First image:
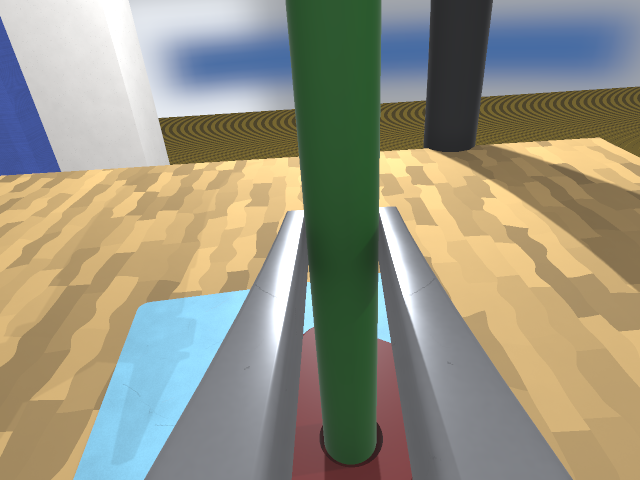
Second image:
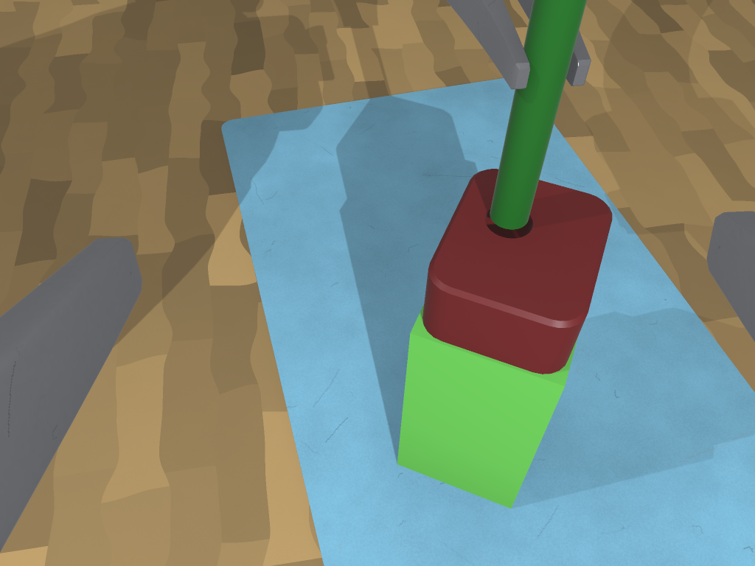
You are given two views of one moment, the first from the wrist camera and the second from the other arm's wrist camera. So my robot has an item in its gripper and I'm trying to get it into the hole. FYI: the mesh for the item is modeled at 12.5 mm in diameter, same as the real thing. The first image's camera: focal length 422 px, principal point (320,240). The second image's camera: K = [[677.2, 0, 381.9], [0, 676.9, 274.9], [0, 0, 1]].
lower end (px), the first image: (350,439)
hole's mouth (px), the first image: (350,436)
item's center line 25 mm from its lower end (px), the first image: (347,365)
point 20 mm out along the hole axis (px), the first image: (348,379)
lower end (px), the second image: (509,215)
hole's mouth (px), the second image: (509,221)
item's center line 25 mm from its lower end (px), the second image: (523,154)
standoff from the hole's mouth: 0.0010 m
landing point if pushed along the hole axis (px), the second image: (508,217)
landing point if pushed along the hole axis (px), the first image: (350,442)
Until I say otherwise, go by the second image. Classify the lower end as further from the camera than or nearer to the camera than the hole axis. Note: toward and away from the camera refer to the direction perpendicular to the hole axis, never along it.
further
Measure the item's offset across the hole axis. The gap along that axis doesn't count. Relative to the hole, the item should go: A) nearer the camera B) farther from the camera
A
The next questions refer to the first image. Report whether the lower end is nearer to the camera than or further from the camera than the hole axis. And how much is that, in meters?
0.0014 m nearer
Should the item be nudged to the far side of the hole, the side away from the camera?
Yes
